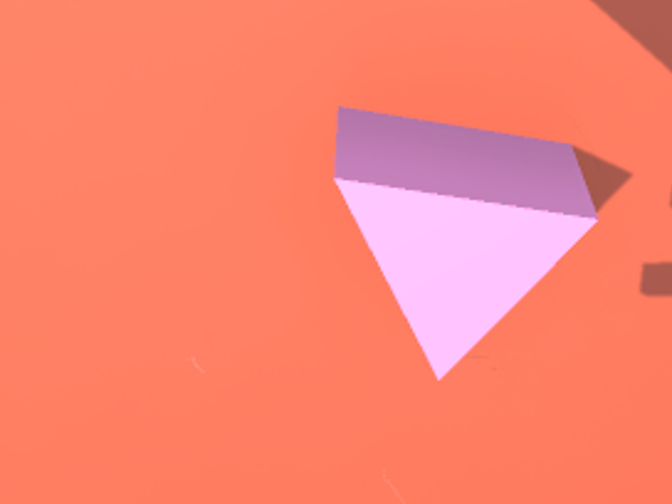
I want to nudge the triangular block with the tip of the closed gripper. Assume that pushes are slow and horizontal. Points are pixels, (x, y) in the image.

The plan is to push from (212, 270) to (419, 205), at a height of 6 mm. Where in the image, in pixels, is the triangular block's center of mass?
(452, 222)

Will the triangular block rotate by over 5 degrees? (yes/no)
no
